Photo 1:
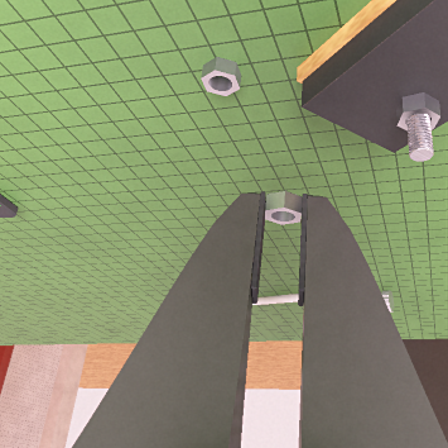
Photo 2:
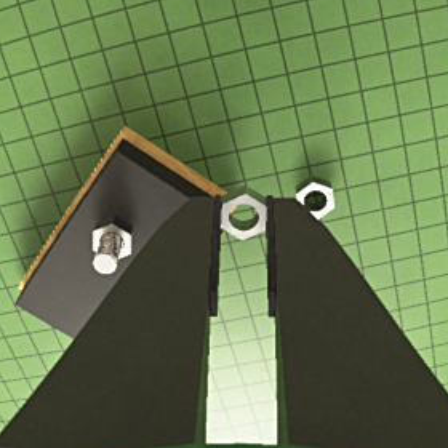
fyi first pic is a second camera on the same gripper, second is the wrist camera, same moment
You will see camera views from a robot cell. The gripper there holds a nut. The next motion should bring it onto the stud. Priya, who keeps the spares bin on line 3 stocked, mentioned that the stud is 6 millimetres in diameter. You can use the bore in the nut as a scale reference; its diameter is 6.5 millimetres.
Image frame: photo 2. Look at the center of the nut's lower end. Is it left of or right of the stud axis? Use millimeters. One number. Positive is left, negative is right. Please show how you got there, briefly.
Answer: Leading end at (243, 207), stud at (104, 264)
Gap along the axis ≈ 4.2 mm
Pushed straight on, it lands at (243, 199)
Its miss has a component of 124.4 px right
Scale that way ≈ 4.28 px/mm
Offset = 124.4 / 4.28 = 29.1 mm
So: -29.1
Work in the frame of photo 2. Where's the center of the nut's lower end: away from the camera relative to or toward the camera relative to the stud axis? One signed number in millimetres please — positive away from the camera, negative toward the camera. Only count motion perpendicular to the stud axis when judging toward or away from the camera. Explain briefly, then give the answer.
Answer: Photo 2: leading end at (243, 207), stud at (104, 264)
Photo 1: leading end at (284, 199), stud at (421, 155)
Let g be the gap along the axis, d the offset away from photo 2's camera, and s the offset to the right in photo 2
s ≈ 29.1 mm
In photo 2 it looks -21.6 mm out along the axis: 0.55 g + 0.82 d - 0.13 s = -21.6
In photo 1 it looks 8.3 mm out along the axis: 0.84 g - 0.48 d - 0.24 s = 8.3
Solving: g = 4.2 mm, d = -24.5 mm
So: -24.5
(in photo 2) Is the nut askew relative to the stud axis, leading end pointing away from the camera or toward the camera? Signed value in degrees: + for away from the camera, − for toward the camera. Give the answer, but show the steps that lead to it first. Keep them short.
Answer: If it were straight, the nut would be seen about 27° from end-on
It's seen about 25° from end-on
Its tail end leans 27 - 25 = 2° toward the camera, so its leading end points away from the camera
So: 2
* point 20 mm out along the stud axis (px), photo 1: (427, 229)
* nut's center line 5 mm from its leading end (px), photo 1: (283, 216)
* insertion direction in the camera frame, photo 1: [0.05, -0.87, 0.48]
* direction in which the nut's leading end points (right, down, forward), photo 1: [0.06, -0.89, 0.46]
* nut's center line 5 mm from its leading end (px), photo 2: (243, 217)
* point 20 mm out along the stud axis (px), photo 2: (89, 312)
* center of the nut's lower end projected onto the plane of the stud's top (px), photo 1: (285, 185)
